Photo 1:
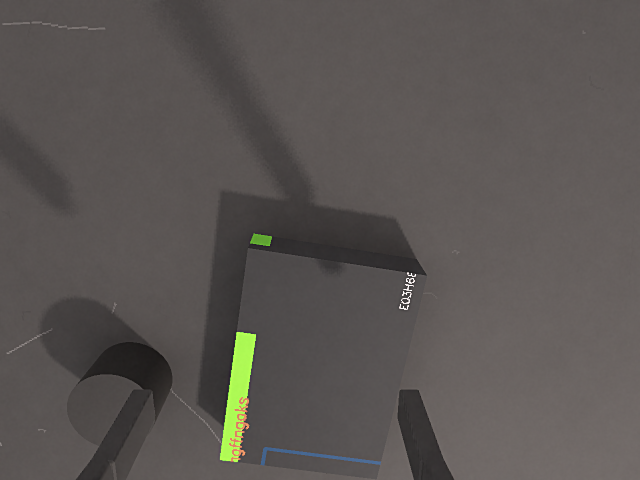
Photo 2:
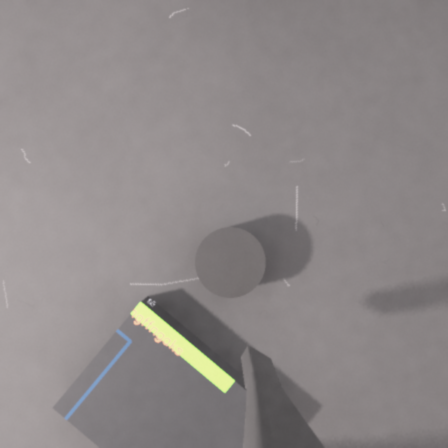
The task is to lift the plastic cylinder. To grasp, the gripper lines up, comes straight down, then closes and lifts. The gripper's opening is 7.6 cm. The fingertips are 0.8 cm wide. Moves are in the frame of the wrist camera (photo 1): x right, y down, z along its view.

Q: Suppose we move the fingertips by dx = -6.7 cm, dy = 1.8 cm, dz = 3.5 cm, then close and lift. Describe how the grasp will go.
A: The fingers miss it, and close on air.

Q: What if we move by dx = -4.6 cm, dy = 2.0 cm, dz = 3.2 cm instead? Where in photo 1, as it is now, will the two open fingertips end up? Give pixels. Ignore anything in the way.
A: (61, 429) and (264, 429)

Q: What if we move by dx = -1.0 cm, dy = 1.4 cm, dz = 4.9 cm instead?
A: (170, 397) and (354, 397)
